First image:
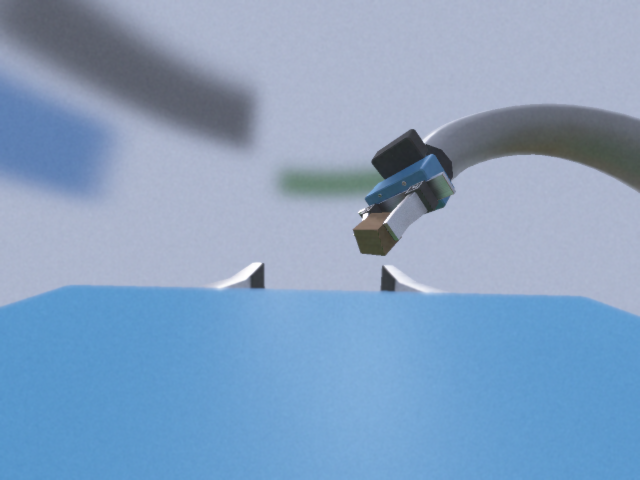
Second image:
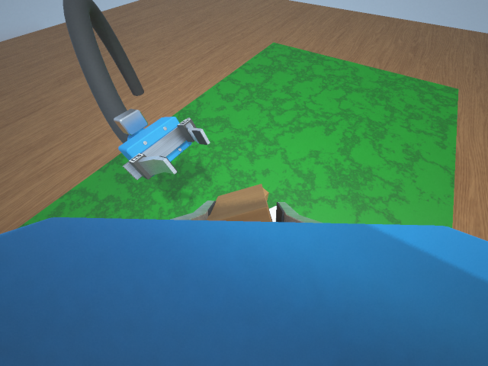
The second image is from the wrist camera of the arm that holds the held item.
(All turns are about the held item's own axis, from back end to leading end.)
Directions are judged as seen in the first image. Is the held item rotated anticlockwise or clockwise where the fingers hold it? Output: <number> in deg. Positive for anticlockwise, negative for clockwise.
-18.1
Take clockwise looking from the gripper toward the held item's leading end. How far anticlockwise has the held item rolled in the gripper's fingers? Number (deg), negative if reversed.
18.1
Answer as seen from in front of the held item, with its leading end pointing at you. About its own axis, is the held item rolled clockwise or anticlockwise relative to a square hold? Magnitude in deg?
clockwise, 18.1 degrees
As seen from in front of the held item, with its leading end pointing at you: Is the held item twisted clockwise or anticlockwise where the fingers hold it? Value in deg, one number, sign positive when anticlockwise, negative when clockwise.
-18.1
